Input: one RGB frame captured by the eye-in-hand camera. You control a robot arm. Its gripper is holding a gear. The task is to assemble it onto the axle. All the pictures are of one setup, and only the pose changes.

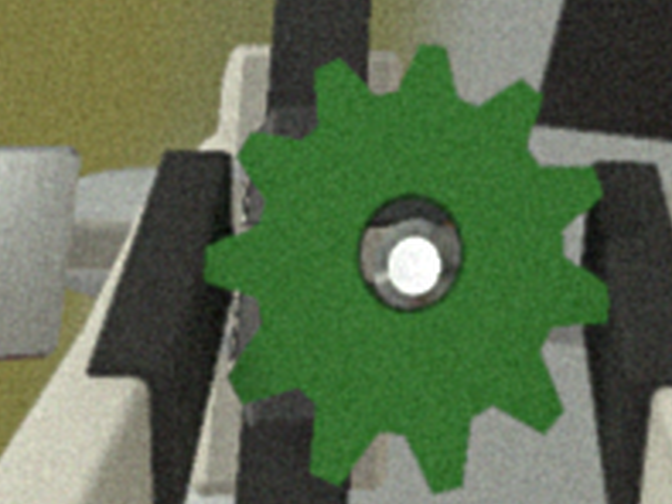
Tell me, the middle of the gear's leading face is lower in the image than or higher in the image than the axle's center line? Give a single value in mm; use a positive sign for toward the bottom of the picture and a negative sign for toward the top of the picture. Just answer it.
-1.4
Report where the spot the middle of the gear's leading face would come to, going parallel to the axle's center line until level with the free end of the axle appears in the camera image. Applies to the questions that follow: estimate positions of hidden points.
(413, 252)
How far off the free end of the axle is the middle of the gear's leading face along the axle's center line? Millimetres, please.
Hard to tell when looking along the axis: about 0 to 13 mm. A look from the side would settle it.

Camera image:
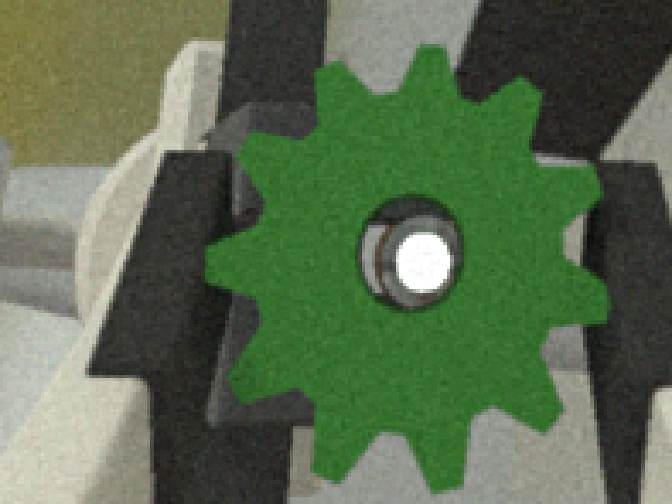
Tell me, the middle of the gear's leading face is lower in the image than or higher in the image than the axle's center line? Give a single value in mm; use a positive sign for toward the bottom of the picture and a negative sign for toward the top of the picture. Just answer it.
-0.9
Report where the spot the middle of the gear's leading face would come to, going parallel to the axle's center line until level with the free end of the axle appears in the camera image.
(410, 252)
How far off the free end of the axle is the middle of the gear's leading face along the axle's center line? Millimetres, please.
Hard to tell when looking along the axis: about 0 to 11 mm. A look from the side would settle it.

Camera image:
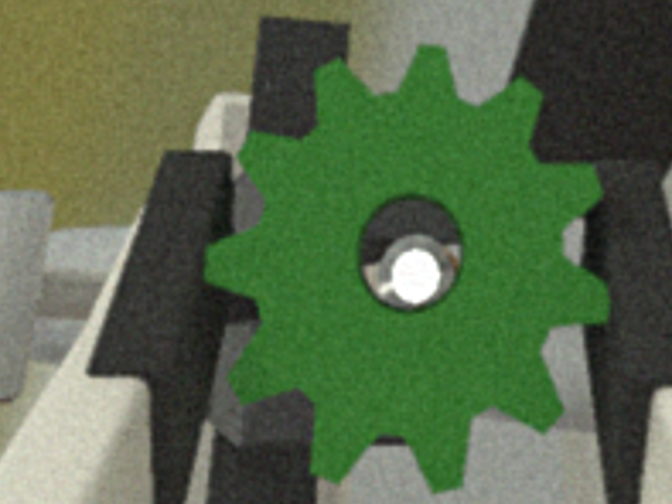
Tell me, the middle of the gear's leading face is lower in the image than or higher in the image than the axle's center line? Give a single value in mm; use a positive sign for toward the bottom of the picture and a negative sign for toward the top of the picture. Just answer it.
-1.4
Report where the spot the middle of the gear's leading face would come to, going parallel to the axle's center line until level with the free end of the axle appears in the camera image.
(416, 263)
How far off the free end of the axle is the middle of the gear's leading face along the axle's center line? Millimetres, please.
Hard to tell when looking along the axis: about 14 to 32 mm. A look from the side would settle it.
